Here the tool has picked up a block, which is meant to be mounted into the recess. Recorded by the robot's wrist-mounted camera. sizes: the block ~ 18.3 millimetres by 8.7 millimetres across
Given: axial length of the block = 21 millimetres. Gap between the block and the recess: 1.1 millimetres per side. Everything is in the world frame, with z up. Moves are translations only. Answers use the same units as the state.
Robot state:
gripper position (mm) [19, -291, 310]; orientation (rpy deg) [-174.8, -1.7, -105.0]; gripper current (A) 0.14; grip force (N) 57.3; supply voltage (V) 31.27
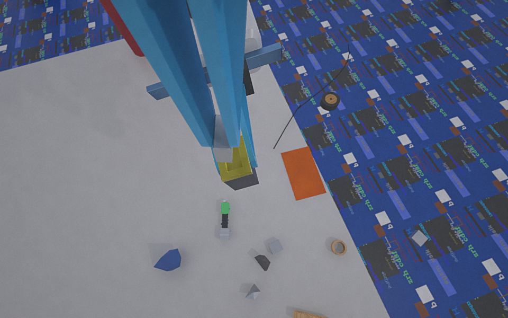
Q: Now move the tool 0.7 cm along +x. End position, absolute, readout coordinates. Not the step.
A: [26, -291, 310]
